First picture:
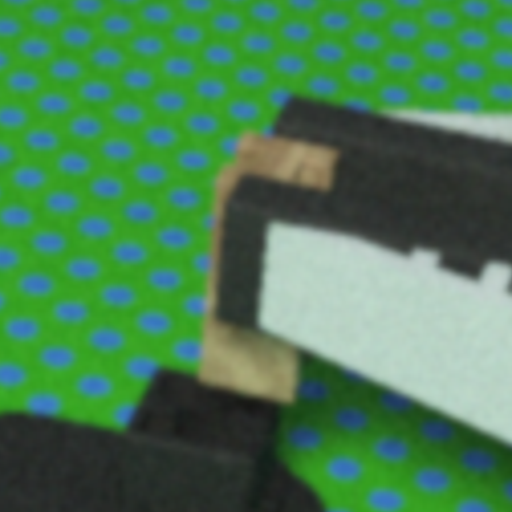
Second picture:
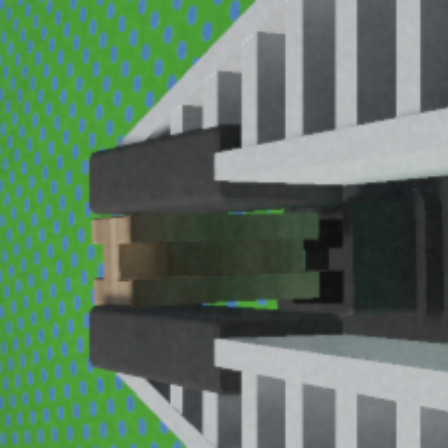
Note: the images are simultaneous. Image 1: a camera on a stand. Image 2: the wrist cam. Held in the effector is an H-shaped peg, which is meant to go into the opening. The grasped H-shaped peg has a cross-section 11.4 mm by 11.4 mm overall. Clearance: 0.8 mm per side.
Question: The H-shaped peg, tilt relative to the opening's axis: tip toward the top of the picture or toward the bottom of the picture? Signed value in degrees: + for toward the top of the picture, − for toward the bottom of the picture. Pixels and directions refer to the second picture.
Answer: 2
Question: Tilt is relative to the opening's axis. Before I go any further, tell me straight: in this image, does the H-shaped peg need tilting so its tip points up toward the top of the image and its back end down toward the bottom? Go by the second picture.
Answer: No
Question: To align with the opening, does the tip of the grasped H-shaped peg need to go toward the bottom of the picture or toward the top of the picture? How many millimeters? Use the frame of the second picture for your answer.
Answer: down, 1 mm
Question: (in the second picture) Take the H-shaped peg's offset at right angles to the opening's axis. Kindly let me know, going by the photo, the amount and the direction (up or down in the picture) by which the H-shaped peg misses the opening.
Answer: Up, 1 mm
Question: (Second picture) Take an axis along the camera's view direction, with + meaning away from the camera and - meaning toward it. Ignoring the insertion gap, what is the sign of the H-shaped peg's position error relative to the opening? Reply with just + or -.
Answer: -
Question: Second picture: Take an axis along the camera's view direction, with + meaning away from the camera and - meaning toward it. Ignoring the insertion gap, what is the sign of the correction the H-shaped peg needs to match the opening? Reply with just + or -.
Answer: +
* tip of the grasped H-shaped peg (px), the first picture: [258, 367]
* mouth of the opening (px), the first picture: [204, 411]
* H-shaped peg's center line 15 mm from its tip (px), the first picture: [268, 262]
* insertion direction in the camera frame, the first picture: [-0.11, 0.82, 0.56]
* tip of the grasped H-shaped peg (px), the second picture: [295, 255]
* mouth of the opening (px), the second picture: [316, 259]
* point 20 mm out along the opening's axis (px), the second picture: [197, 259]
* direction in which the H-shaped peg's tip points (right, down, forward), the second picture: [0.91, -0.03, 0.42]
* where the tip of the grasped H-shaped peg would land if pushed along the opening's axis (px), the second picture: [341, 255]
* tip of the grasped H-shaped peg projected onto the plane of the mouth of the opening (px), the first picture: [252, 419]
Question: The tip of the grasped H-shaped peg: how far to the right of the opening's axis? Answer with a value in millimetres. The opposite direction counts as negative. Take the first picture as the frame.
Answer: 6
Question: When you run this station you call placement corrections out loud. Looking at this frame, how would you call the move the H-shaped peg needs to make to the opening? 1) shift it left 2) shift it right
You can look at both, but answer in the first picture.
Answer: 1
